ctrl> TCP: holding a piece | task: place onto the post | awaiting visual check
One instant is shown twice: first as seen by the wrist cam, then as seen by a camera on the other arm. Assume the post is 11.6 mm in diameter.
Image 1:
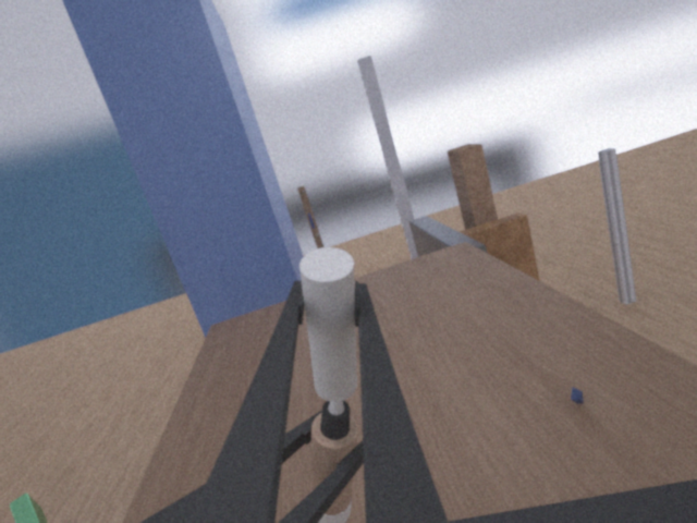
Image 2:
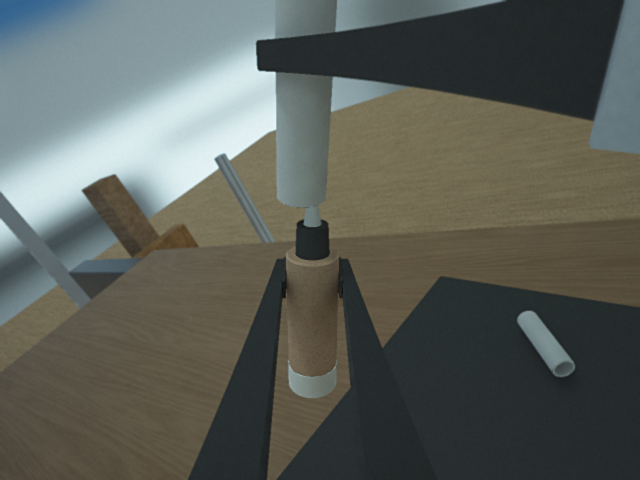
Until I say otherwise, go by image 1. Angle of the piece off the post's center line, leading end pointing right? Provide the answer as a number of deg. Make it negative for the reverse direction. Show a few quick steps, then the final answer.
Leading end at (335, 383)
50 mm back along its center line: (328, 283)
If it were straight, that would be at (342, 271)
The difference has a component of 13.0 px left
At about 3.21 px/mm, that's 13.0 / 3.21 = 4.0 mm
Its rear end leans asin(4.0 / 50) = 5° that way, so its leading end points right
Answer: 5

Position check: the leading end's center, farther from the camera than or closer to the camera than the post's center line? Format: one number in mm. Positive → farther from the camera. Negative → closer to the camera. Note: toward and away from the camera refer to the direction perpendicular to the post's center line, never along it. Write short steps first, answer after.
Image 1: leading end at (335, 383), post at (336, 395)
Image 2: leading end at (301, 196), post at (312, 203)
Let g be the gap along the axis, d the offset away from image 1's camera, and s the offset to the right in image 1
s ≈ -0.6 mm
In image 1 it looks 4.2 mm out along the axis: 0.67 g + 0.74 d = 4.2
In image 2 it looks 2.1 mm out along the axis: 0.95 g + 0.22 d + 0.22 s = 2.1
Solving: g = 1.3 mm, d = 4.5 mm
Answer: 4.5

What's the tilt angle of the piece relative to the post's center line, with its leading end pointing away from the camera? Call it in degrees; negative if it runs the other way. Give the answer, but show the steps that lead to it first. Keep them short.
If it were straight, the piece would be seen about 44° from end-on
It's seen about 36° from end-on
Its rear end leans 44 - 36 = 8° closer to the camera, so its leading end points farther from the camera
Answer: 8
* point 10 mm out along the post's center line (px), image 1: (338, 375)
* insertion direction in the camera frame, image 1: [-0.05, 0.85, 0.52]
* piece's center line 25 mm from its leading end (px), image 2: (303, 119)
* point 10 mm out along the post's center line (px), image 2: (312, 172)
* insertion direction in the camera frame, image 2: [-0.01, 0.92, 0.39]
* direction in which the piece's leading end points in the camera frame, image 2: [-0.04, 0.85, 0.52]
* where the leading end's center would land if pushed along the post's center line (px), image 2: (301, 200)
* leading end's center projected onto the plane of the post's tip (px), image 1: (335, 386)
